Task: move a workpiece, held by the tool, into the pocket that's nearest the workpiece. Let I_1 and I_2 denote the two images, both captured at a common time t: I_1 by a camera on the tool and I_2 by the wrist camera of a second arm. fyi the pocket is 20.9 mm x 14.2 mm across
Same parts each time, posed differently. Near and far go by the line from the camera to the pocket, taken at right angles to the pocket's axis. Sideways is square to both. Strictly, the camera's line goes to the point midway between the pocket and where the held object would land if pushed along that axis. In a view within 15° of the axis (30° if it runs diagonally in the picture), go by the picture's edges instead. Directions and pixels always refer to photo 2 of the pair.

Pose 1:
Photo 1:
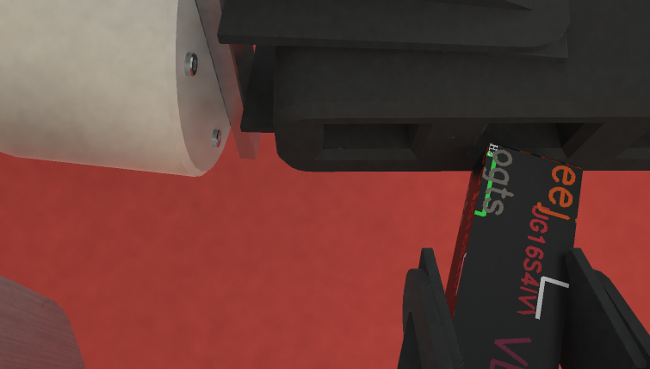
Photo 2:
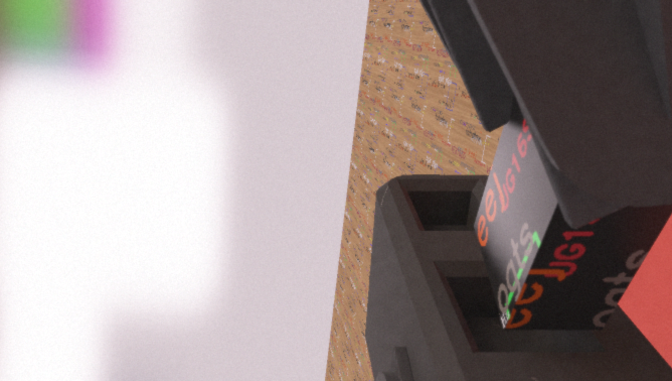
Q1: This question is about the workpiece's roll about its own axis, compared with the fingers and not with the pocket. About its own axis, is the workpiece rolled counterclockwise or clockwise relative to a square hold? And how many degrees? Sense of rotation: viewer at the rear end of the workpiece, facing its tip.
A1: 0 deg
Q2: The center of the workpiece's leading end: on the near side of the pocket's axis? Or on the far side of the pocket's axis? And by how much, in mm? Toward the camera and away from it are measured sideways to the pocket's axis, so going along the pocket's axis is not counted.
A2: Near side, 0.2 mm
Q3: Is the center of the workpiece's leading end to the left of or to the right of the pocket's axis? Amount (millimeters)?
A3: Right, 2.3 mm
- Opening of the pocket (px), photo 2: (509, 301)

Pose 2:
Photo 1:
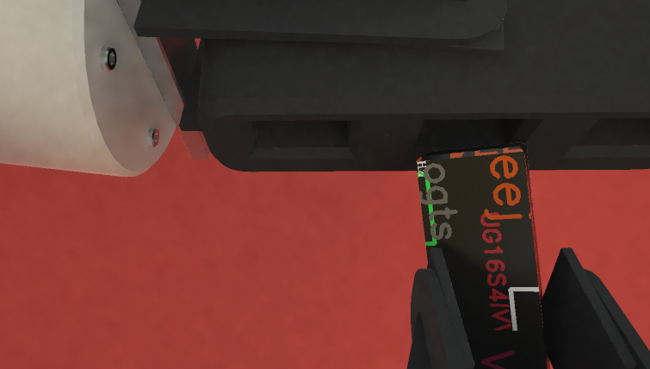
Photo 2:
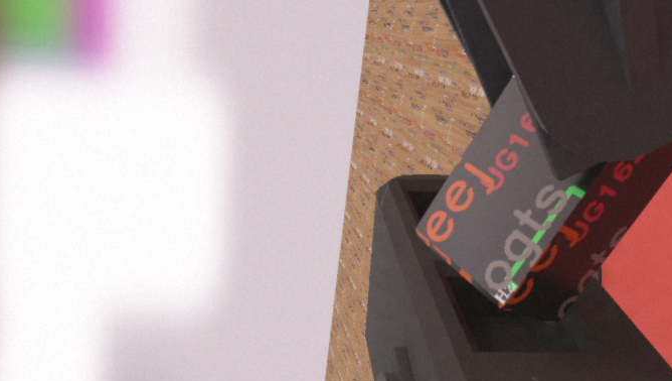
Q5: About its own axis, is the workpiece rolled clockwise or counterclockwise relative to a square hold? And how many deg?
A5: Counterclockwise, 24 deg
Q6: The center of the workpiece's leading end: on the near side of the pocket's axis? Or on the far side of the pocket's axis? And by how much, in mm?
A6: Near side, 3.6 mm
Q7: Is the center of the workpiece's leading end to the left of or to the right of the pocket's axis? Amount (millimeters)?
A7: Left, 4.6 mm
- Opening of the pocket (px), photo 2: (509, 301)

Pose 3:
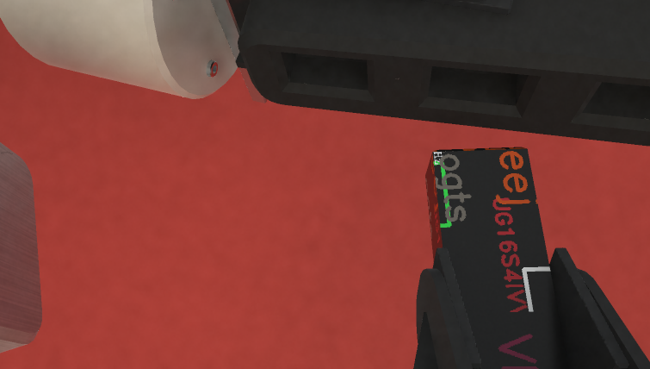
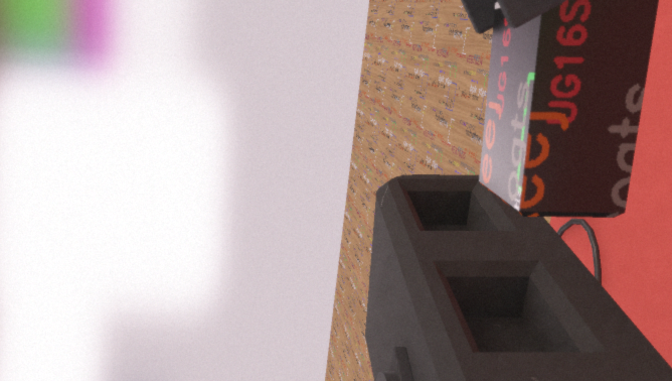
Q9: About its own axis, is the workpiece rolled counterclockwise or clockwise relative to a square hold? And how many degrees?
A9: Counterclockwise, 5 deg
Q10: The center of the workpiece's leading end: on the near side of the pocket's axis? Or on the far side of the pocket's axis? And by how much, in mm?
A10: Far side, 2.1 mm
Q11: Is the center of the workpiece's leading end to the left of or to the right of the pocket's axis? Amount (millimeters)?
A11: Right, 1.7 mm
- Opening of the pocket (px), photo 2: (509, 301)
